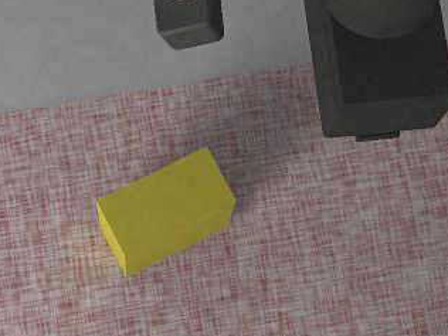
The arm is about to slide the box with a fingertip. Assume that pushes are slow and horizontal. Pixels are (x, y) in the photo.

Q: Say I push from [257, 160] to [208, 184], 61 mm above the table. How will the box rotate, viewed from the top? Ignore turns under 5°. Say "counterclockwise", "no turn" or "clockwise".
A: no turn
